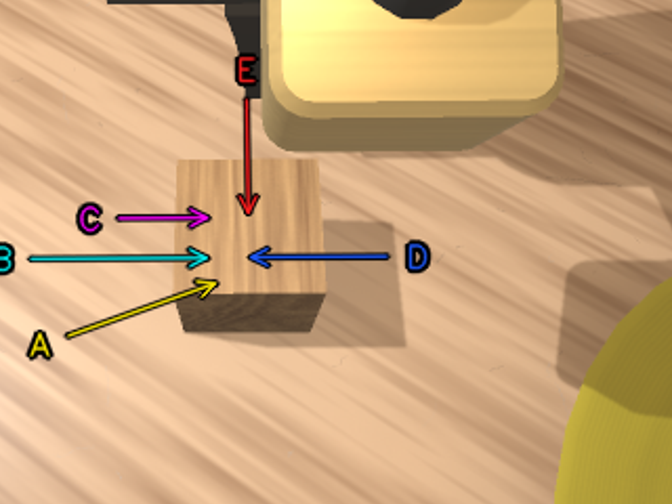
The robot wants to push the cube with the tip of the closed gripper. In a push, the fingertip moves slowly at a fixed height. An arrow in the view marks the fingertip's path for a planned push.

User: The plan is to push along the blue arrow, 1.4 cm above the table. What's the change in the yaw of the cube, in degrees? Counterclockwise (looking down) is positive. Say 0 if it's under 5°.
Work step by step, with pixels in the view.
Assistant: The push goes from (386, 256) to (251, 257).
In the view, it goes mostly left.
The center of mass is at (247, 250). Projected to the push's height, it's at (247, 257).
The push's line passes through the center of mass.
Pushing left, through the center of mass, slides it with almost no turn.
Answer: 0
